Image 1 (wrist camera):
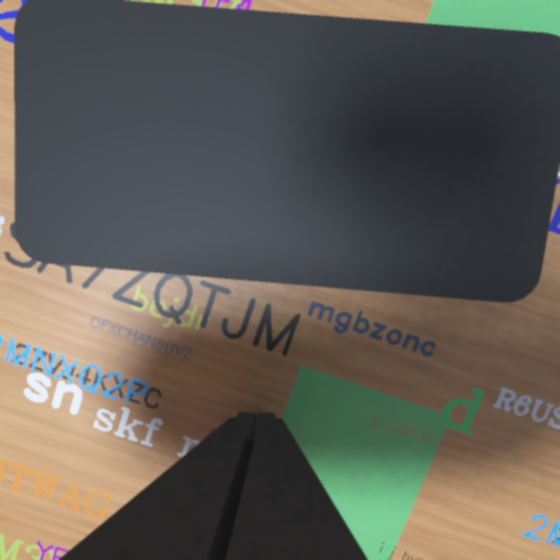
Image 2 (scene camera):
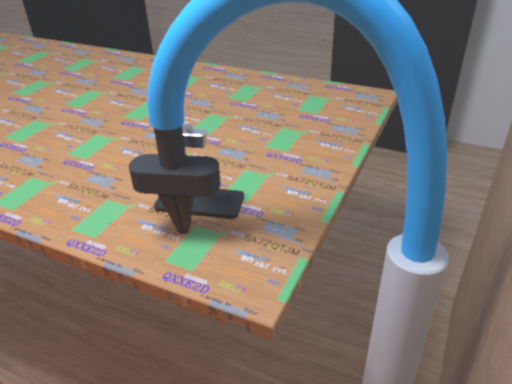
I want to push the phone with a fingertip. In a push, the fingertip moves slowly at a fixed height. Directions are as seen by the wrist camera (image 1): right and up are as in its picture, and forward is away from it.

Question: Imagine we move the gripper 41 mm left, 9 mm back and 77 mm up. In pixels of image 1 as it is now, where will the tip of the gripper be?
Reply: [118, 183]

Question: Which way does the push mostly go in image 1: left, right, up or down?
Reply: up

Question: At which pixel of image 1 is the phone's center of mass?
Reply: [283, 156]

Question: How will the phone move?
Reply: It slides, and turns clockwise by about 20° (seen from above).
